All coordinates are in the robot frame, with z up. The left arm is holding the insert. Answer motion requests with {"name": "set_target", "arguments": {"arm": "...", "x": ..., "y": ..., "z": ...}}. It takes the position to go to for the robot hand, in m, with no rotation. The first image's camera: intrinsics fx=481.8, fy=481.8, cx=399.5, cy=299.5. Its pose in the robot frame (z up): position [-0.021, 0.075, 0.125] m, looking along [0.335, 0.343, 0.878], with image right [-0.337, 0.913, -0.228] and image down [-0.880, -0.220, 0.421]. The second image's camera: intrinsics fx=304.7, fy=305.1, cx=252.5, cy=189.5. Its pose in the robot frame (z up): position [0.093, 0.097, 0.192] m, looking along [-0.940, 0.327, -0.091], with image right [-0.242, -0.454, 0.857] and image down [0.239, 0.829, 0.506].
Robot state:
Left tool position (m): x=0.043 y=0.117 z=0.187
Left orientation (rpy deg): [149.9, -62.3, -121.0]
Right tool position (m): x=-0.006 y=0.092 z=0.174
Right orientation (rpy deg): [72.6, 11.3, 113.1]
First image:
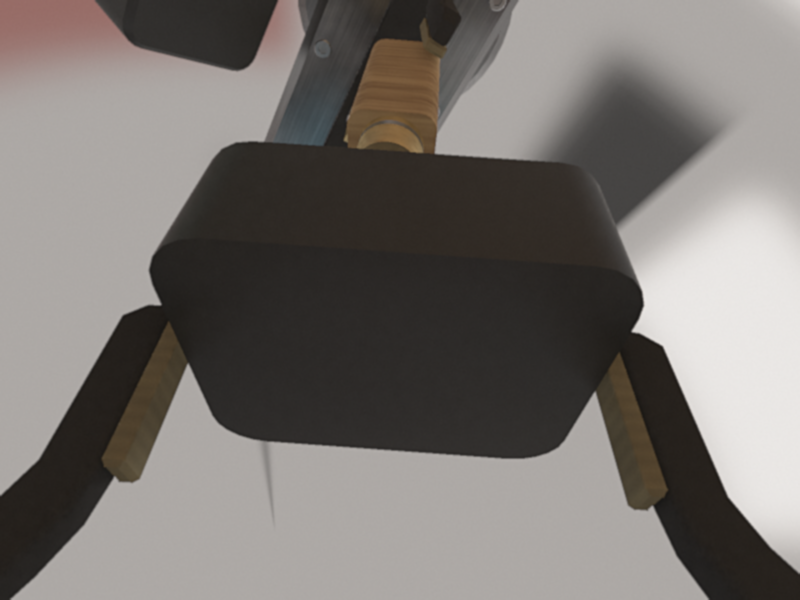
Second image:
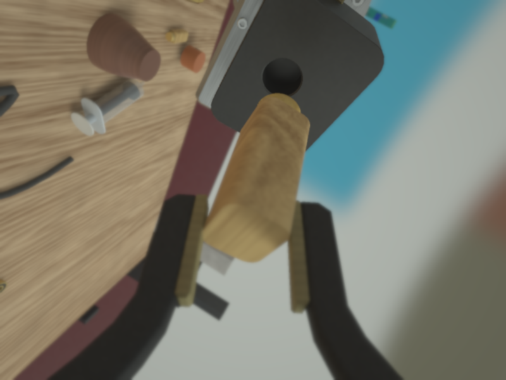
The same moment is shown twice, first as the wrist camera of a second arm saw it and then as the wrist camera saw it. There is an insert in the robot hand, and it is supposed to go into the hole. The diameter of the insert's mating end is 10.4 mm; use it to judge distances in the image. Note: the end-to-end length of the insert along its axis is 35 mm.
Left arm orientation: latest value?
[149.9, -62.3, -121.0]
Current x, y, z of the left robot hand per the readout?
x=0.043 y=0.117 z=0.187
